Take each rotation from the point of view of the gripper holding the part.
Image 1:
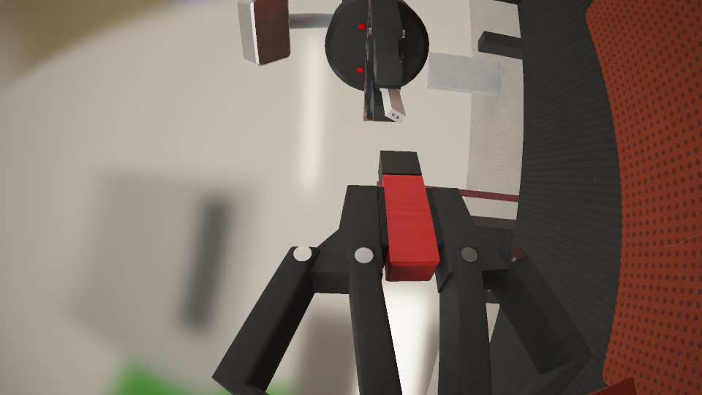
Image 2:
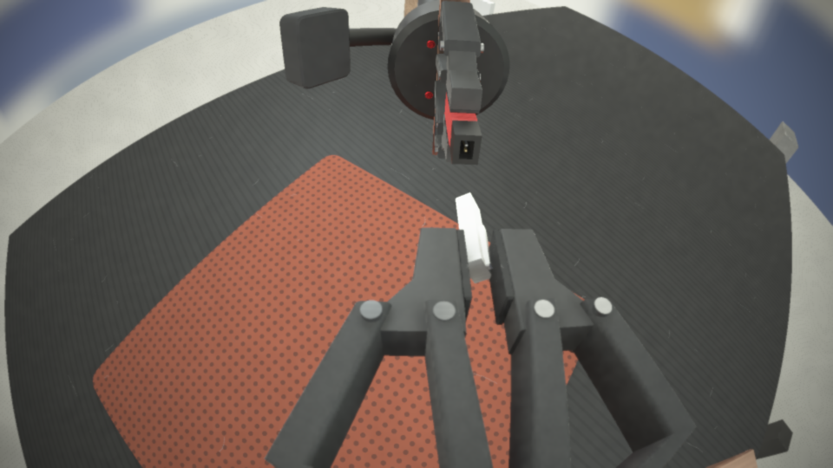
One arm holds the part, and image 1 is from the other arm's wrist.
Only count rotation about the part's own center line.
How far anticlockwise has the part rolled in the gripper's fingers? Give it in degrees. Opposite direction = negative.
29
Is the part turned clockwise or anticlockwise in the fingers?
anticlockwise
